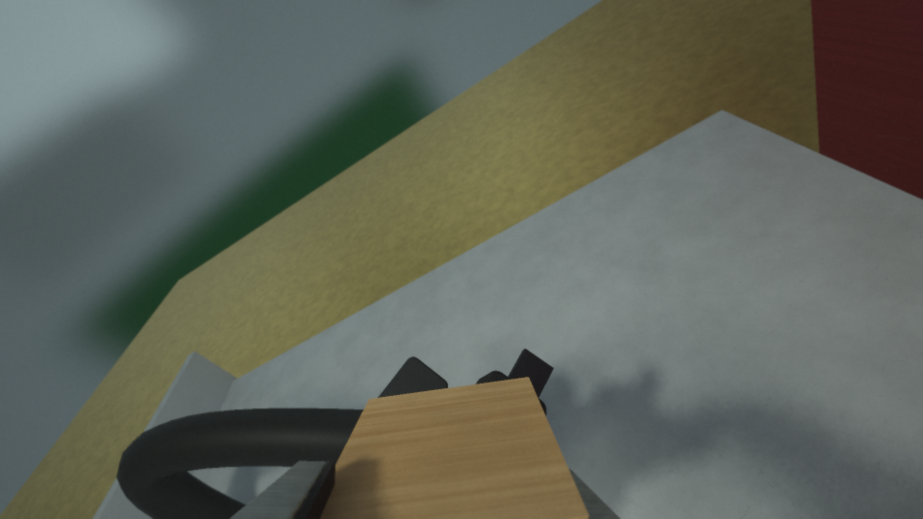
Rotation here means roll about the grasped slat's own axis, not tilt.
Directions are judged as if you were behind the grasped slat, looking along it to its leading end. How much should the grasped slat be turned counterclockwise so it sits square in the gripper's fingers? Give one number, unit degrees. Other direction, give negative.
-11
